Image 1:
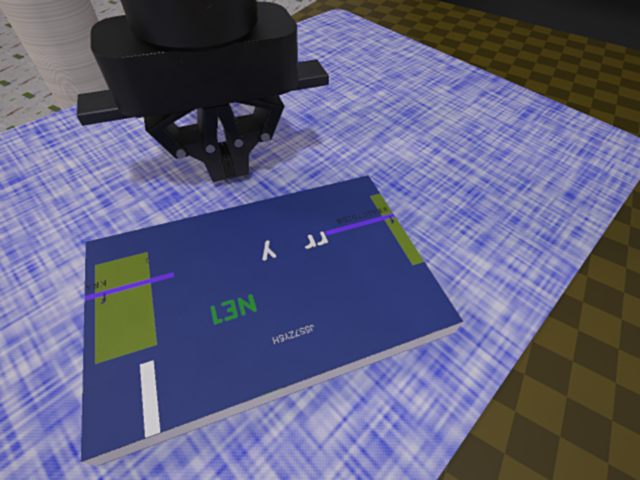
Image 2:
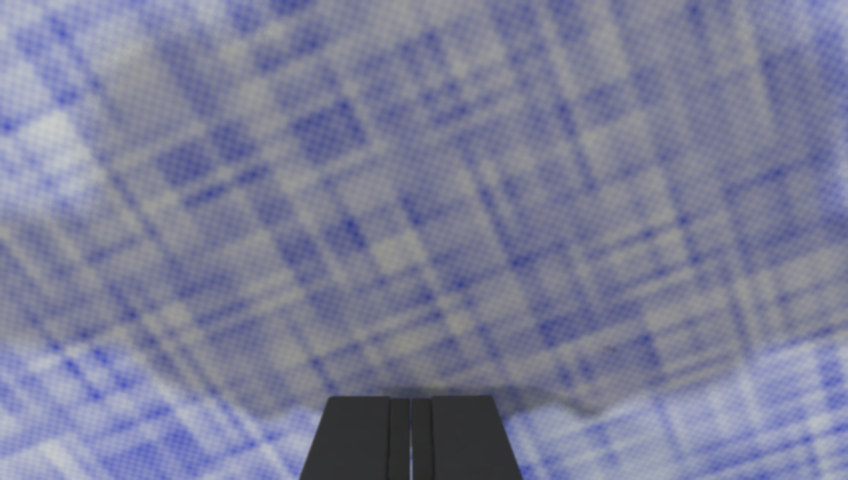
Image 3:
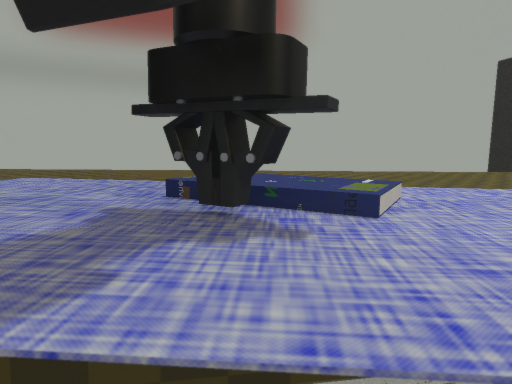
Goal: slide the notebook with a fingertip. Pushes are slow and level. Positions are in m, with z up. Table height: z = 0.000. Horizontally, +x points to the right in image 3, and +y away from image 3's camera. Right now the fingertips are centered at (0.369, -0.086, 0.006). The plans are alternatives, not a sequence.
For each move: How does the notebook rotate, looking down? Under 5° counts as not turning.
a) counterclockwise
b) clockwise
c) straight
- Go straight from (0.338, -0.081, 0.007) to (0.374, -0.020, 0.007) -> b
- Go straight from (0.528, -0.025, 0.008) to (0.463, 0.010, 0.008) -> a
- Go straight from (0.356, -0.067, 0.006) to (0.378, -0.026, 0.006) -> b
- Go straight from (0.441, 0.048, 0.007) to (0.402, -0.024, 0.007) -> c
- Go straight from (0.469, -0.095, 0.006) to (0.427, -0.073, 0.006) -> b
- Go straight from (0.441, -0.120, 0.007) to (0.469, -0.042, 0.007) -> a
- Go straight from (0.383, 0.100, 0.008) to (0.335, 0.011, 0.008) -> a
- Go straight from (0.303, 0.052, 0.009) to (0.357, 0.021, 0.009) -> c
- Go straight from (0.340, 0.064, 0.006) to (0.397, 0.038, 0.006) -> b
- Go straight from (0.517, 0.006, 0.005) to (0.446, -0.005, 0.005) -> b
